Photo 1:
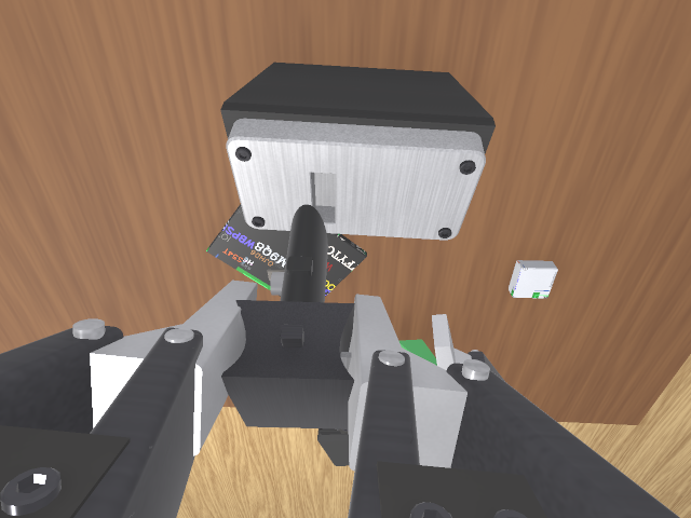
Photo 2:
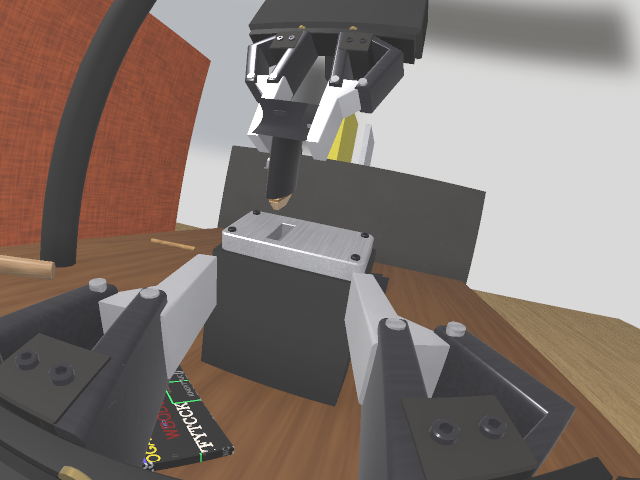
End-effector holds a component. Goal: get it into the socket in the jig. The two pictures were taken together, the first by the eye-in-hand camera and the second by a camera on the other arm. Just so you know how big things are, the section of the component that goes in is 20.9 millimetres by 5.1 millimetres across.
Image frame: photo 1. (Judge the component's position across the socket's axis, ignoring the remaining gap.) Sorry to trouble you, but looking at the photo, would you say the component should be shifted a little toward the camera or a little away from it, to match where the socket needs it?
away
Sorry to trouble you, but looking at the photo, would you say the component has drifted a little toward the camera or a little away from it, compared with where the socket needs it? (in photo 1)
toward
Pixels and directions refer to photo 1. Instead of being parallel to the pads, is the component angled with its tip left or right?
Left
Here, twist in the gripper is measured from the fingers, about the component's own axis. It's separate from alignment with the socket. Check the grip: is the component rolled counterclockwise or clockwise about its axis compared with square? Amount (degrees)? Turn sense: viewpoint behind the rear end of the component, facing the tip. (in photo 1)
Counterclockwise, 4 degrees
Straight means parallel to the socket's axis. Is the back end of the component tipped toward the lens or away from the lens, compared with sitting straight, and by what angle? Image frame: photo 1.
Toward the lens, 2°
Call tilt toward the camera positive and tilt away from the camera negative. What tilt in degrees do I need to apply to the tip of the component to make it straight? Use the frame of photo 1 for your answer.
+2°
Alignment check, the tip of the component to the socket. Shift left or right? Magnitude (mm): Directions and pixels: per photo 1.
Right, 3 mm
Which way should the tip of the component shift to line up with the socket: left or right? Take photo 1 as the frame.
Right
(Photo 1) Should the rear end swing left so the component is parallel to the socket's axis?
Yes
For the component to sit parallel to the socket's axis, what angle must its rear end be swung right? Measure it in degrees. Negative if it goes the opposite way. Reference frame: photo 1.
-2
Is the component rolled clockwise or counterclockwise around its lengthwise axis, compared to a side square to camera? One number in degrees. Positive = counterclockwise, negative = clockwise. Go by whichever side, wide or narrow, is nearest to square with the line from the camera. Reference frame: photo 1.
6
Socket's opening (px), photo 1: x=323, y=200
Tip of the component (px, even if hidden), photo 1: x=311, y=224
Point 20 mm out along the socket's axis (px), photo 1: x=318, y=244
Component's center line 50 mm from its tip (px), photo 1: x=296, y=372
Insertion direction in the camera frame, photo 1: [0.05, -0.80, 0.60]
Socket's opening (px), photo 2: x=281, y=231
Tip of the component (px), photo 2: x=279, y=207
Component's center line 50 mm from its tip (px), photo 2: x=291, y=117
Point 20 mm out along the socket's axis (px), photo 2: x=283, y=197
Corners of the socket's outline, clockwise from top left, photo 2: x=266, y=237, x=282, y=223, x=294, y=225, x=279, y=240
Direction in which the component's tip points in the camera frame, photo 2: [-0.15, 0.91, 0.39]
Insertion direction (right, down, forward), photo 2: [-0.11, 0.91, 0.41]
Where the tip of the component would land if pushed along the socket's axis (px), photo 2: x=278, y=229
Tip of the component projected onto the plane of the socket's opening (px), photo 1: x=315, y=195
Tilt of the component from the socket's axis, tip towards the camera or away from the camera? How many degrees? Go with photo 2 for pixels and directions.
Towards, 1 degree
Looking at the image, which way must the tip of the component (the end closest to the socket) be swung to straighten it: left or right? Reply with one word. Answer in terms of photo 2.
right
